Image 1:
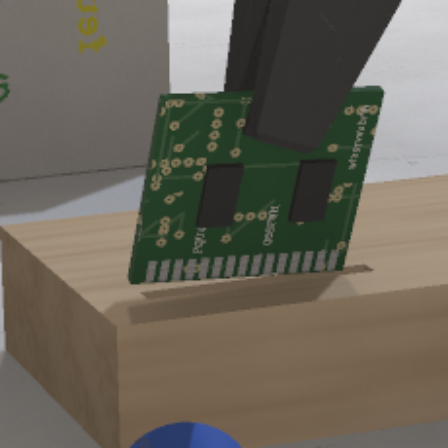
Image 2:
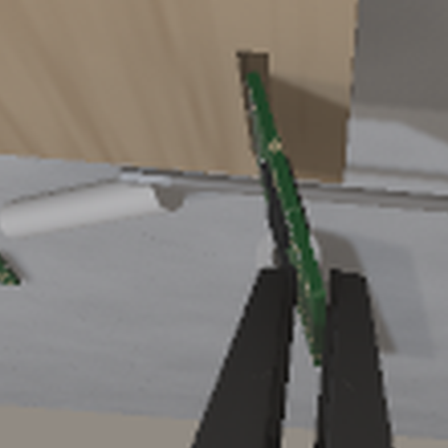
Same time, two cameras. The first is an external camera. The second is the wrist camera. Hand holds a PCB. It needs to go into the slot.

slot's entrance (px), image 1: (258, 281)
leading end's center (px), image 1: (236, 275)
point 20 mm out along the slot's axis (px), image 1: (256, 146)
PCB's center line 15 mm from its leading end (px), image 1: (254, 188)
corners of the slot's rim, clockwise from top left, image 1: (139, 292), (364, 264), (375, 270), (148, 299)
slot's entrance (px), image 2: (259, 111)
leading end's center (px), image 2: (258, 130)
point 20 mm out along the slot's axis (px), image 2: (243, 251)
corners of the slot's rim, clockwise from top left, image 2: (236, 50), (267, 53), (277, 159), (252, 157)
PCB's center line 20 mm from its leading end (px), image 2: (297, 259)
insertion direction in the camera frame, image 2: [0.06, -0.95, 0.30]
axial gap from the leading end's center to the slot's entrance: 1.3 mm
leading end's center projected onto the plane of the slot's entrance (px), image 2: (259, 121)
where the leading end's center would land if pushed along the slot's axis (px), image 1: (236, 283)

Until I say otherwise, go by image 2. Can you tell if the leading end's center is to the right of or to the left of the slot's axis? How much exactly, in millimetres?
0.2 mm right

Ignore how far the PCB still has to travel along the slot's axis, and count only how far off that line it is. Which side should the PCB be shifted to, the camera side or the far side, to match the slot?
The camera side, 3.4 mm.

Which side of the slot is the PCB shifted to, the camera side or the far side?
The far side, 3.4 mm.

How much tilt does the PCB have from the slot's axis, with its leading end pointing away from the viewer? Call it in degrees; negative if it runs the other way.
+6

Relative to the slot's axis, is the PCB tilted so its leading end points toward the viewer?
no

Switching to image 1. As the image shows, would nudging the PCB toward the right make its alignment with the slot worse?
No

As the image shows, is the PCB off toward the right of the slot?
No

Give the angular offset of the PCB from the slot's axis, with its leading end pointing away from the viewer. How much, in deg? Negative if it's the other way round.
+19

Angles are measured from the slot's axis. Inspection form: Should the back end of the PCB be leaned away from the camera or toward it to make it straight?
The back end should be leaned 19° away from the camera.
